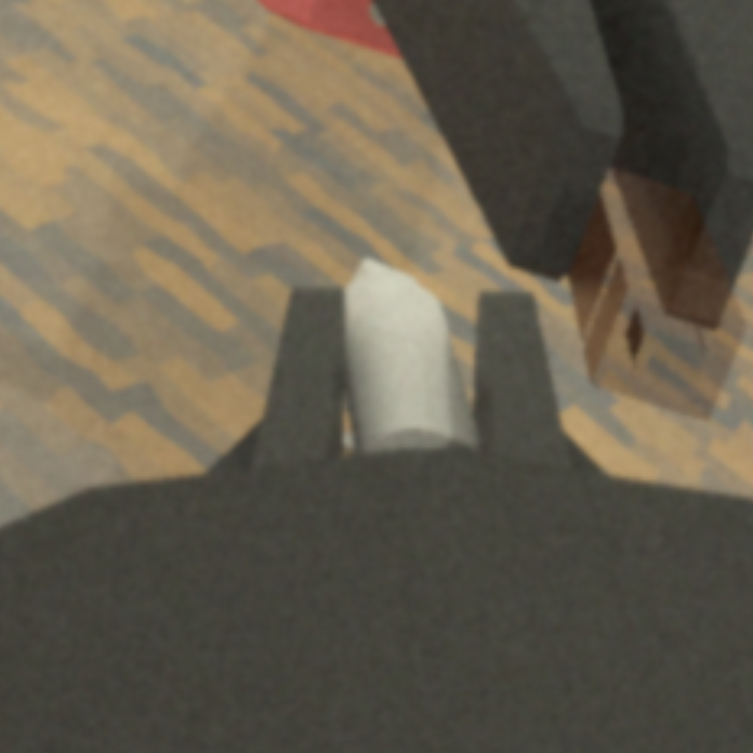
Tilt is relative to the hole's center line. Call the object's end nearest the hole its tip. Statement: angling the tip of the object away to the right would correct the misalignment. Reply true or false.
true
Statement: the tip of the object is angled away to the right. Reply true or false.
false
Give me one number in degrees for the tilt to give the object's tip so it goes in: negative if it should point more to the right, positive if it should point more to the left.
-6°
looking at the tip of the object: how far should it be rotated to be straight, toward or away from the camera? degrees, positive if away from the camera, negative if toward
+2°
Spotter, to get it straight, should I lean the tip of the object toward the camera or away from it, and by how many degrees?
Away from the camera, 2°
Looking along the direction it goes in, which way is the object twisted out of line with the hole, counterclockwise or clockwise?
It's twisted 8° clockwise out of line.
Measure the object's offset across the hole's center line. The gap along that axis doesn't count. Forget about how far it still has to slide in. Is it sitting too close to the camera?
Yes
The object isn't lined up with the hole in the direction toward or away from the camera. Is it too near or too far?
Too near
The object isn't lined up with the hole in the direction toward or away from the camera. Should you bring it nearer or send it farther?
Farther
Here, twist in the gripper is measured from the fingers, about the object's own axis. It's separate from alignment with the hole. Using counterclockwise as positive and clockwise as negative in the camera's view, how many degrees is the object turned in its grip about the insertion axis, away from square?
-25°
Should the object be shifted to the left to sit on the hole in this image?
No
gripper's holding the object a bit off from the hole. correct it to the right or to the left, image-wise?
to the right
